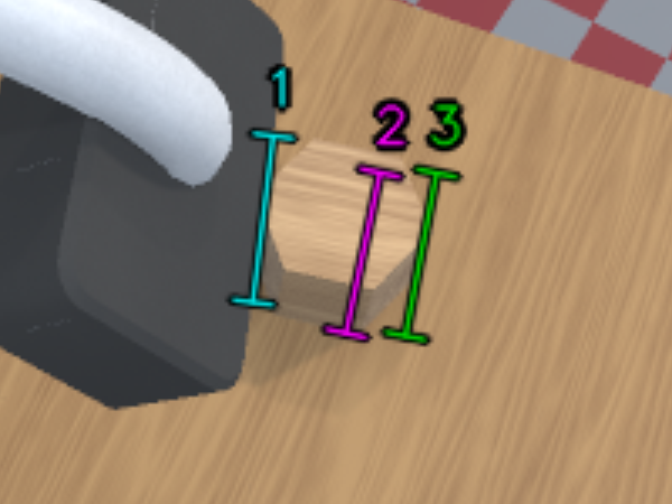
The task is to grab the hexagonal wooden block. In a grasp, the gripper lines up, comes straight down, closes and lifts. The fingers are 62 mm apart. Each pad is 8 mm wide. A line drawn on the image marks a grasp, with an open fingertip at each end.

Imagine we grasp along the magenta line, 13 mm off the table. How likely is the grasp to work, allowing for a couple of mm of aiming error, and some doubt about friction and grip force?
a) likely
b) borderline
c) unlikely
a
